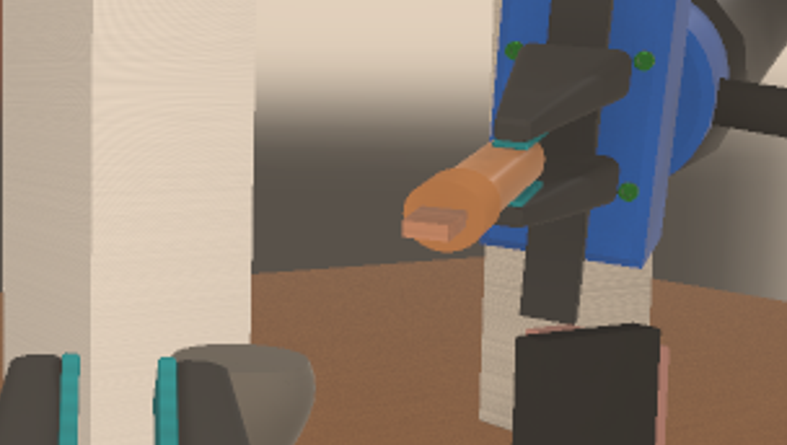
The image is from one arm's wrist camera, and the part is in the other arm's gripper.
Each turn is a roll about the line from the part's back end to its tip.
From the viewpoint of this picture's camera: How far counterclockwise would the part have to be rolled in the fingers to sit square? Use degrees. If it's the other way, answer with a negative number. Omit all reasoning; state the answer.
-3
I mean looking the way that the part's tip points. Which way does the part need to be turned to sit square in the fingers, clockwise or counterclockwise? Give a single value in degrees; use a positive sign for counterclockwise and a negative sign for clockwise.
3
